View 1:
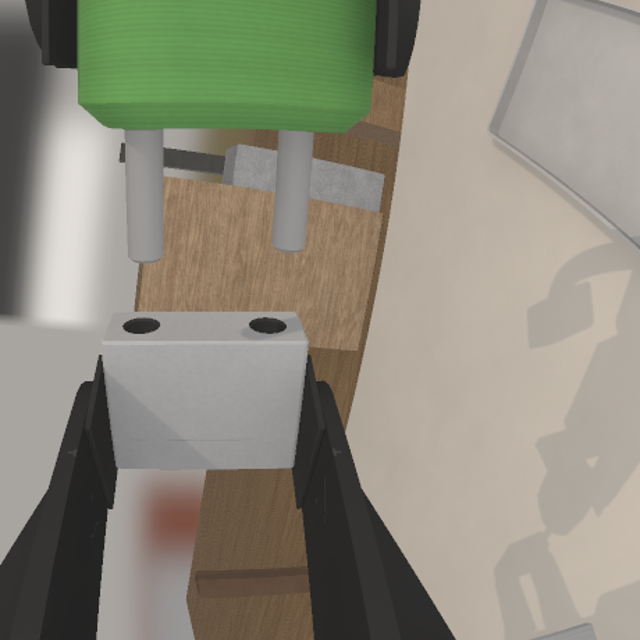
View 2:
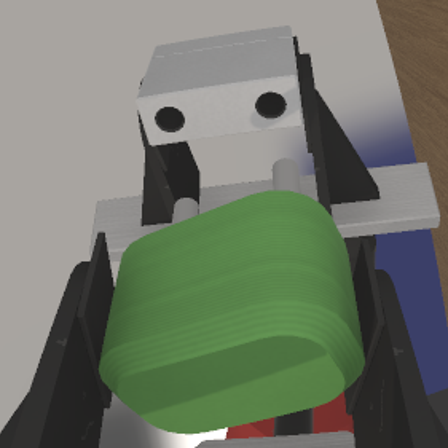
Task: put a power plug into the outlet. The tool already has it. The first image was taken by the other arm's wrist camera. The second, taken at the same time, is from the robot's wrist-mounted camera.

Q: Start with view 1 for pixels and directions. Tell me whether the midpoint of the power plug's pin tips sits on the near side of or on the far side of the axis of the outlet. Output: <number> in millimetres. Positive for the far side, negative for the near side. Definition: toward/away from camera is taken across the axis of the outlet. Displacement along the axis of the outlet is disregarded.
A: -7
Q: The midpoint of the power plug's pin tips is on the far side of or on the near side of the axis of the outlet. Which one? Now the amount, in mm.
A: near side, 7 mm
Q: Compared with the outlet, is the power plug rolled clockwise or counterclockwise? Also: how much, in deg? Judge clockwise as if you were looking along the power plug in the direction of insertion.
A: counterclockwise, 17 degrees
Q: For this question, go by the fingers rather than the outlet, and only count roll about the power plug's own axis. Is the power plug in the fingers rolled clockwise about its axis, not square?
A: no
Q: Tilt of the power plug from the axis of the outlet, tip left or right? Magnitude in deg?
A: left, 1 degree
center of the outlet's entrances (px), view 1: x=204, y=325
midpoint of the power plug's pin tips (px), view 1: x=220, y=253
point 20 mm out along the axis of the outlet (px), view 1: x=204, y=192
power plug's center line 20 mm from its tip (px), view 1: x=224, y=93
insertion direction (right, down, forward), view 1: [0.00, 0.88, 0.47]
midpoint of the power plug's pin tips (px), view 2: x=234, y=186
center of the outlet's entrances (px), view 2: x=219, y=112
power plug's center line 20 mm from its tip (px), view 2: x=232, y=271
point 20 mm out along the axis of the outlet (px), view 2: x=212, y=178
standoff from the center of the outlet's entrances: 14 mm
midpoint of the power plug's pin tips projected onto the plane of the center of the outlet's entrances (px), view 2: x=237, y=142
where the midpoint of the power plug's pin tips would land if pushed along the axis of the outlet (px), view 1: x=219, y=347
